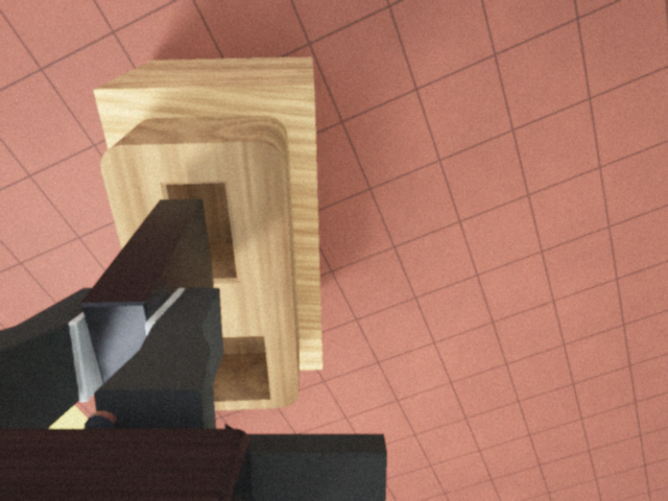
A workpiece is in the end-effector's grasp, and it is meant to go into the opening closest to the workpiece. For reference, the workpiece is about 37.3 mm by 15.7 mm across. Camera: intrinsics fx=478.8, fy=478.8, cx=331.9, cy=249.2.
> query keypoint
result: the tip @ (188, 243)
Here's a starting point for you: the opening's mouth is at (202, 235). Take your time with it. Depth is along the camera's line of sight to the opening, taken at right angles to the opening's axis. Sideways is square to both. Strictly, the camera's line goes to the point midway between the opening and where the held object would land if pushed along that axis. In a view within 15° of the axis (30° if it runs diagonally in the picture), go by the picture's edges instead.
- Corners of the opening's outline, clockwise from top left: (164, 185), (224, 184), (236, 279), (183, 281)
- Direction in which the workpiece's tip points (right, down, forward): [-0.04, -0.45, 0.89]
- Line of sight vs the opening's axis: 30°
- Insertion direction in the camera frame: [-0.05, -0.49, 0.87]
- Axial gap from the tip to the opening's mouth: 14.2 mm
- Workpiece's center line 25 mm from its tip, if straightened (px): (173, 278)
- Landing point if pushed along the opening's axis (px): (196, 227)

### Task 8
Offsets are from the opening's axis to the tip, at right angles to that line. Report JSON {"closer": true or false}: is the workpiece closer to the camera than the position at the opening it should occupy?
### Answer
{"closer": true}

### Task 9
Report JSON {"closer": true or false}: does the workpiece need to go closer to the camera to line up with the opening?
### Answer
{"closer": false}

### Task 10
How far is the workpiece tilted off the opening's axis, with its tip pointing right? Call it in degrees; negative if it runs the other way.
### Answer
1

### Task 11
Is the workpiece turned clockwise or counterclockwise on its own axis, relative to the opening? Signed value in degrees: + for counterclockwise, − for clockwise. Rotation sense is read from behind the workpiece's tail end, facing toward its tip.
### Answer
-1

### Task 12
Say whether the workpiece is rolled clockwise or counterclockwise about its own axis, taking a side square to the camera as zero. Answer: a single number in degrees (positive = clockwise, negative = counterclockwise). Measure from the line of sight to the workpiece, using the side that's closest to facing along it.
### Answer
-31

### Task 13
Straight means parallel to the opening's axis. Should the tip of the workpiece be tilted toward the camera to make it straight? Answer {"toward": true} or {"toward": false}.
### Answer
{"toward": true}

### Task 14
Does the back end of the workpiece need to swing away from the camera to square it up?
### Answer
Yes
